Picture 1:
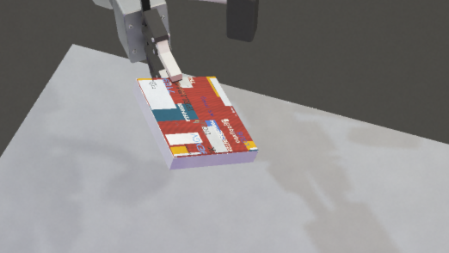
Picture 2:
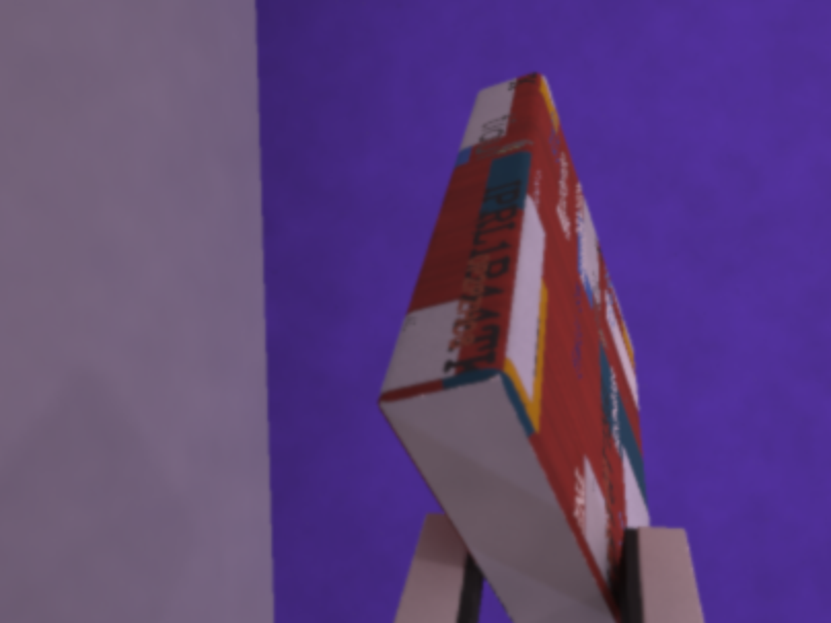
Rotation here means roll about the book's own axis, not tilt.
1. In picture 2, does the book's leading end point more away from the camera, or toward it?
away
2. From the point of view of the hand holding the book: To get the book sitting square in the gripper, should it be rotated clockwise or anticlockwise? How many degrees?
clockwise, 20 degrees
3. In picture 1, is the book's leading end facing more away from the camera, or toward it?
toward
